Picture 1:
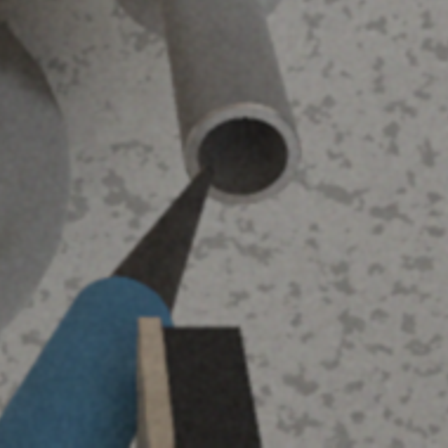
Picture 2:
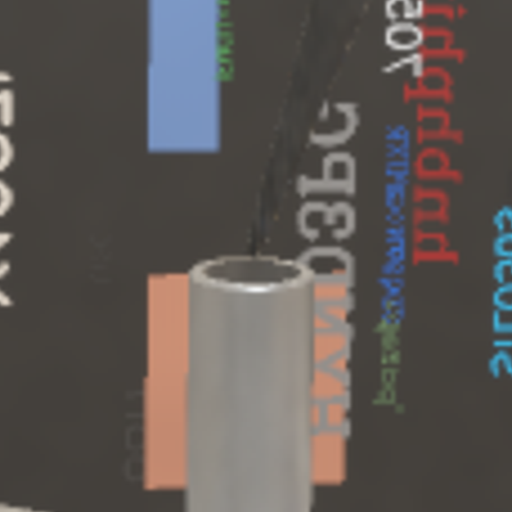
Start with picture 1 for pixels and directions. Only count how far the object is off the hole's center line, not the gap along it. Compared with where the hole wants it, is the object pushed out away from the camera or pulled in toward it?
Pushed out
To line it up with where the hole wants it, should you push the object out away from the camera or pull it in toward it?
Pull in
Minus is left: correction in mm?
5 mm
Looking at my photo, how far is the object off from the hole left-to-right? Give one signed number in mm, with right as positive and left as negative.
-5 mm
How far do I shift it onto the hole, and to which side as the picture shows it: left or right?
5 mm to the right
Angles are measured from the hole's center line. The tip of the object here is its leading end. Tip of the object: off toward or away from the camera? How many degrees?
Away, 16°
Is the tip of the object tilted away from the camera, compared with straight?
Yes
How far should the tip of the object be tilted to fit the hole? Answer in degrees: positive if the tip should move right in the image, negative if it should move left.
-14°
